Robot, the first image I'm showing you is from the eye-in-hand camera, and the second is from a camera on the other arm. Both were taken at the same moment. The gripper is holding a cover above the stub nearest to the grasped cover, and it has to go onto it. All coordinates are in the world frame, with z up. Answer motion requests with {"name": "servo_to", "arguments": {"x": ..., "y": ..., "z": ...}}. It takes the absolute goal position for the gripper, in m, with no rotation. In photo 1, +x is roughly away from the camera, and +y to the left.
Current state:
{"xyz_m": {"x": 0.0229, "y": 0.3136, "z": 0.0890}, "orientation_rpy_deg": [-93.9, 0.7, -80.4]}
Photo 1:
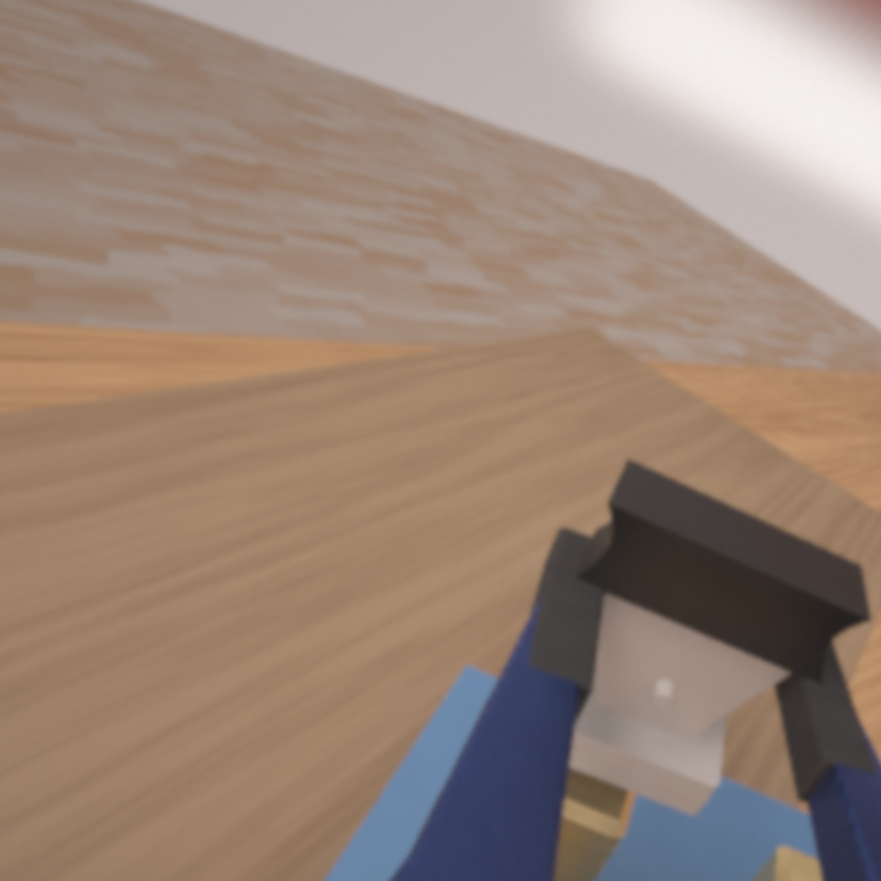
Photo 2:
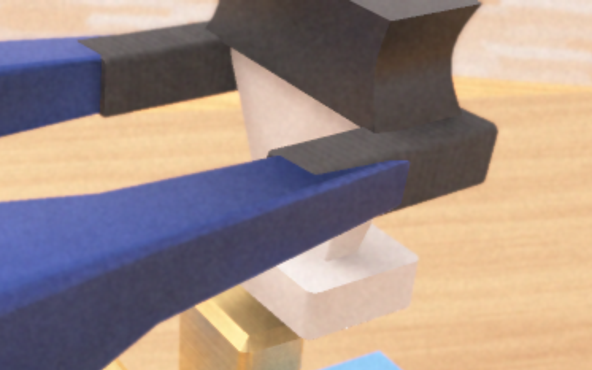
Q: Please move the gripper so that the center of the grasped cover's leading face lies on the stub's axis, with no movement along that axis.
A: {"name": "servo_to", "arguments": {"x": 0.0149, "y": 0.3191, "z": 0.0890}}
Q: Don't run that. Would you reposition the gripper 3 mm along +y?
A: {"name": "servo_to", "arguments": {"x": 0.0229, "y": 0.3166, "z": 0.0890}}
